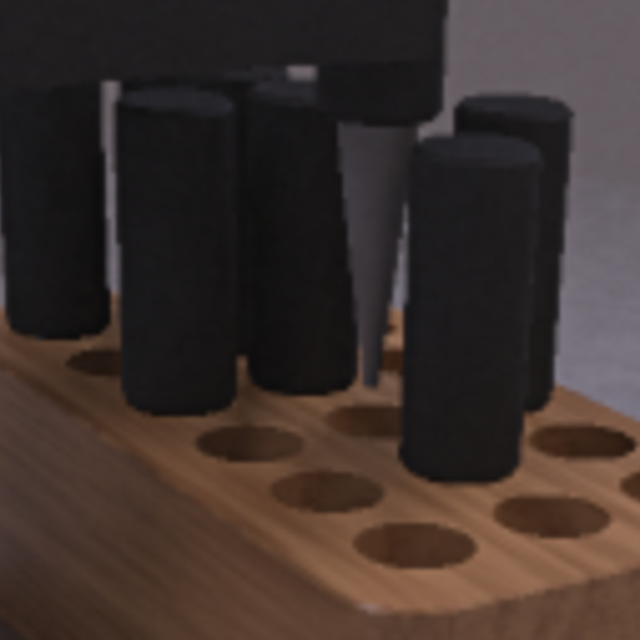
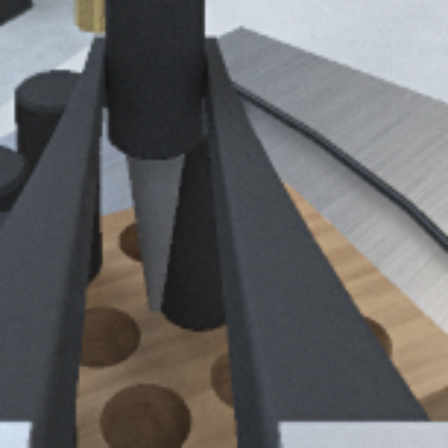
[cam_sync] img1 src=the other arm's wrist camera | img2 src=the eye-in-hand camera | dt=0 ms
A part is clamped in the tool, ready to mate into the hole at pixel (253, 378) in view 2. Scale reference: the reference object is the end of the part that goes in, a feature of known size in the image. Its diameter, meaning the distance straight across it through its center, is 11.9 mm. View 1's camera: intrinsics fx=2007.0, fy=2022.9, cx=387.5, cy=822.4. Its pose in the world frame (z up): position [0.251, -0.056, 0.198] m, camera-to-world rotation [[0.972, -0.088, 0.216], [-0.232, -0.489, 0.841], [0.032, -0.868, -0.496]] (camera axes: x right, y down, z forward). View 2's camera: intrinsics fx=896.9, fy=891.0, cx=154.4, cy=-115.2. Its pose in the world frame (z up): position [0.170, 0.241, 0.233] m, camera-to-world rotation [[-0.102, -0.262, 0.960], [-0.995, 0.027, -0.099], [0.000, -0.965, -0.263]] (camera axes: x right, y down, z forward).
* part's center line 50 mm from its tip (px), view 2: (154, 79)
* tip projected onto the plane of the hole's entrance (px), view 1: (369, 445)
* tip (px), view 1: (370, 385)
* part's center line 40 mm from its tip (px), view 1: (378, 101)
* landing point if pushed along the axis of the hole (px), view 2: (154, 345)
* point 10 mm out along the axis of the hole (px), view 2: (255, 335)
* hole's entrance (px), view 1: (327, 491)
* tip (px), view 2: (154, 307)
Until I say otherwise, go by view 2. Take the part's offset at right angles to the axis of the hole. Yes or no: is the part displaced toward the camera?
No
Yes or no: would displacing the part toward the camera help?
Yes
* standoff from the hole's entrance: 0.91 cm
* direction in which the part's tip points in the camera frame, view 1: [-0.03, 0.87, 0.50]
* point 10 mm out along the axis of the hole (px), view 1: (329, 422)
